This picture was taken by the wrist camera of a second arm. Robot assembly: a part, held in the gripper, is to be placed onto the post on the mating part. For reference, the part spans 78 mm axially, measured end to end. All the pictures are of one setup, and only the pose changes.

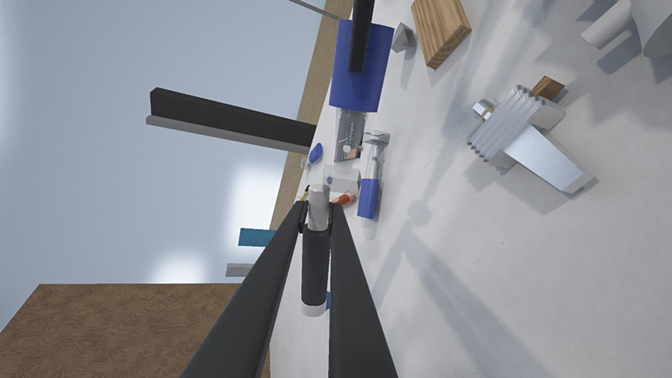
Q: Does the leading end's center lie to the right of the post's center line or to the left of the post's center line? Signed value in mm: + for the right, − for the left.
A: 11.6

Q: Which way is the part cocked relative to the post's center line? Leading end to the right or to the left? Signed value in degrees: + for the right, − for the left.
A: -4

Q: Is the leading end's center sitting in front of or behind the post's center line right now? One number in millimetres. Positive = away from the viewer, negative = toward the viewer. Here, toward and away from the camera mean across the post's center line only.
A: -0.1

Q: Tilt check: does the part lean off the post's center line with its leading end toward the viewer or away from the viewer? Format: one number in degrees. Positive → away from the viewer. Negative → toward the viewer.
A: 1

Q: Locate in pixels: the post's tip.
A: (319, 186)

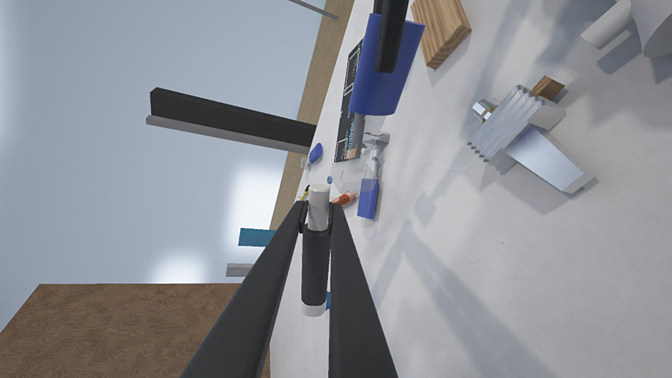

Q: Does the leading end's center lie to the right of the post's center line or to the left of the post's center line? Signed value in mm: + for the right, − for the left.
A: 17.7

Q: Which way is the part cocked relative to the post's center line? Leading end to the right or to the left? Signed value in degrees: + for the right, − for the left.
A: -7

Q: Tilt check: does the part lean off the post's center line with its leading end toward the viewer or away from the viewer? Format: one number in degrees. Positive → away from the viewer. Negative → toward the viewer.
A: 13

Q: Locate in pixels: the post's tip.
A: (319, 186)

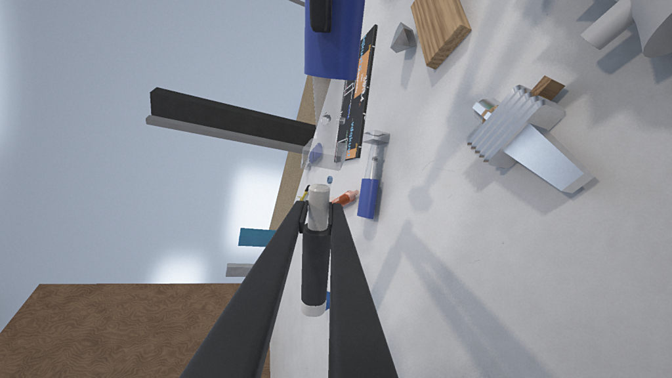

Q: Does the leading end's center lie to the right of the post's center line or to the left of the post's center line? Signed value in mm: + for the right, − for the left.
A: 2.1

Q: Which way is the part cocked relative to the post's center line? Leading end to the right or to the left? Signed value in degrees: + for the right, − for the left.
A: 0

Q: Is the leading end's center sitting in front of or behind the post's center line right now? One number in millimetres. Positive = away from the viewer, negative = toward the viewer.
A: 1.3

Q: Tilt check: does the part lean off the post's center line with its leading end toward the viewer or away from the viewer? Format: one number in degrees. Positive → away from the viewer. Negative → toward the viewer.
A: 7

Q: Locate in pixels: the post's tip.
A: (319, 186)

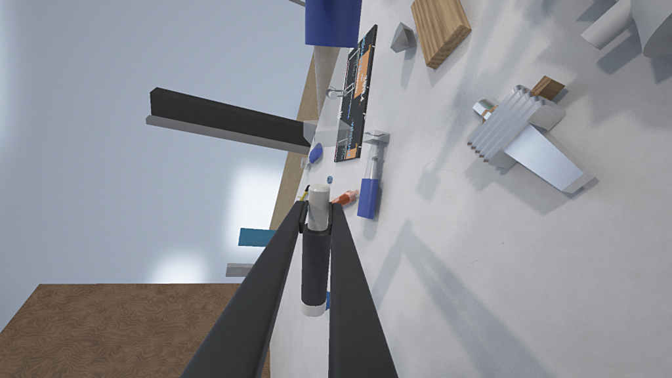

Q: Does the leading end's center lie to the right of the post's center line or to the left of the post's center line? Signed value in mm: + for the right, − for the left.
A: 2.4

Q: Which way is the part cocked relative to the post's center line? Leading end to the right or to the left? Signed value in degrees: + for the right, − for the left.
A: 0

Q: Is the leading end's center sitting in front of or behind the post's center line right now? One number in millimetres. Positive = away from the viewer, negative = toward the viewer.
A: -0.1

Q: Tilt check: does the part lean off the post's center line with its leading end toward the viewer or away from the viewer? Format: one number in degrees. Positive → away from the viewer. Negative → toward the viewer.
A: 6

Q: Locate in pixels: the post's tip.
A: (319, 186)
